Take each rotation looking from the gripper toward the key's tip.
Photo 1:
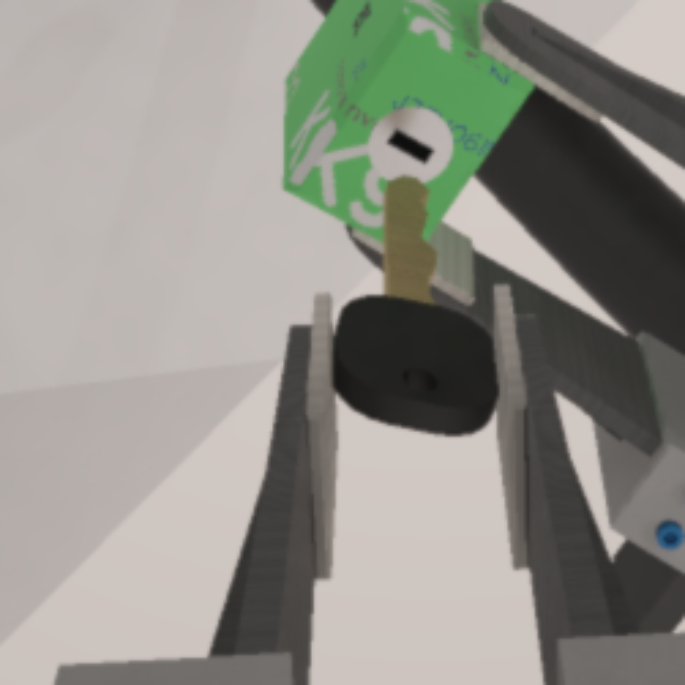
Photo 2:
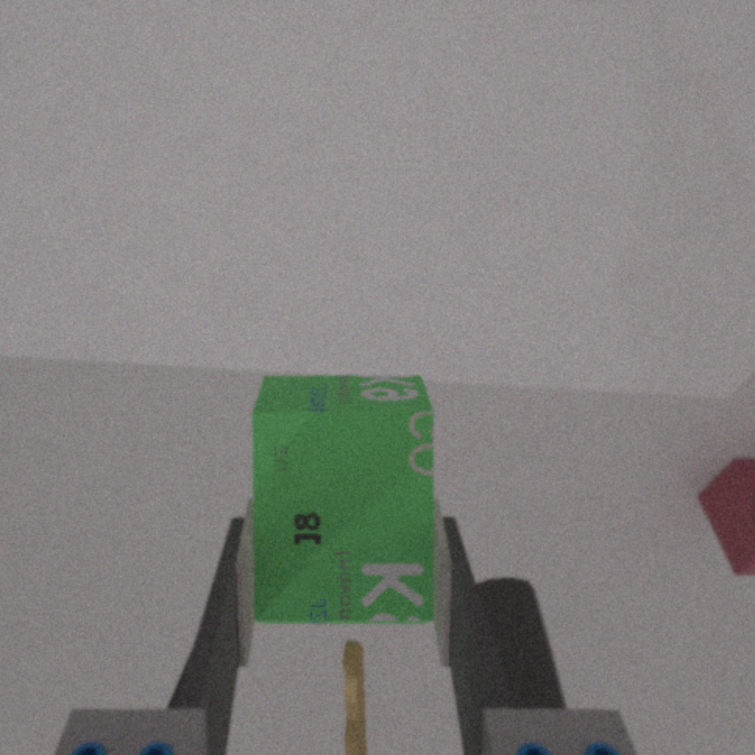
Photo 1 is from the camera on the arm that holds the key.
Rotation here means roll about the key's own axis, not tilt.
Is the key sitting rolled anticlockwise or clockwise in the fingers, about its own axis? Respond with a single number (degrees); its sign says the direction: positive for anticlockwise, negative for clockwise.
-16
